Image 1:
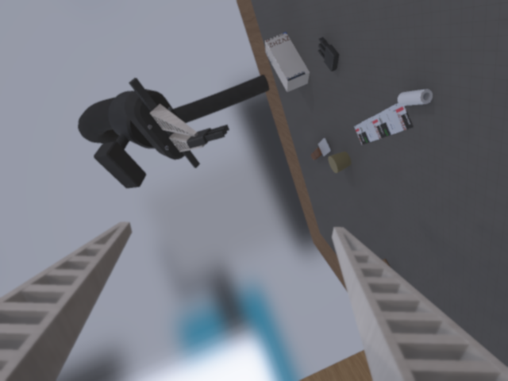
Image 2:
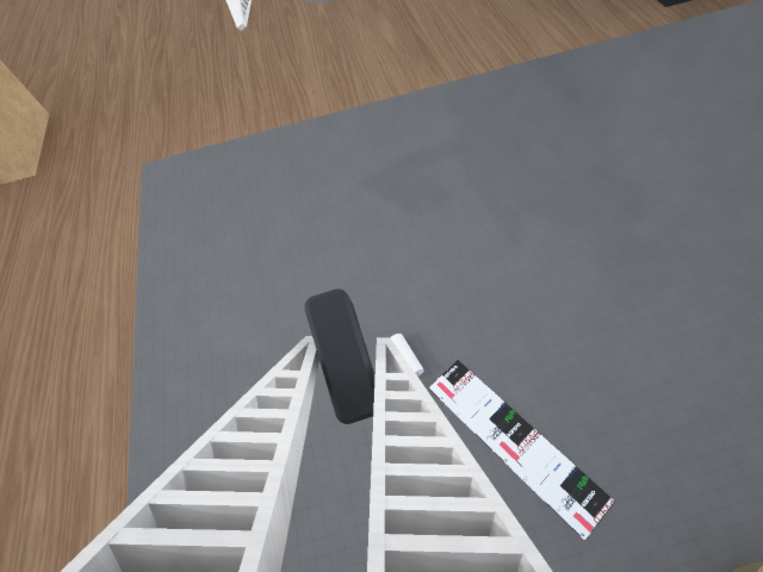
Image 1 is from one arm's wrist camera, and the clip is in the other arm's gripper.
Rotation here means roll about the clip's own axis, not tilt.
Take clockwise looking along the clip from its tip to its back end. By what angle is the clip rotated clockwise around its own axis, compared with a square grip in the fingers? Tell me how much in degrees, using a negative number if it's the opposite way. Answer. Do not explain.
+18.9
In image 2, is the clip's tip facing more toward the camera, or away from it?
away
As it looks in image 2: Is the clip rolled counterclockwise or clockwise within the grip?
counterclockwise
